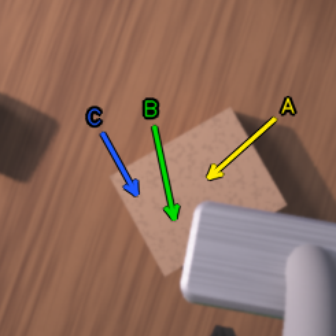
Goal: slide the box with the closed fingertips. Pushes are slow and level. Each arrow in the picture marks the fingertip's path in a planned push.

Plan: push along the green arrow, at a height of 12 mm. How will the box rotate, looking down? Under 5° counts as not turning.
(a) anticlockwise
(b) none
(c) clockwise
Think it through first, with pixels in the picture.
The push goes from (154, 127) to (174, 218).
In the picture, it goes mostly down.
The center of mass is at (199, 187).
The push's line passes left of the center of mass.
Pushing down, left of the center of mass, turns it counterclockwise.
Answer: a
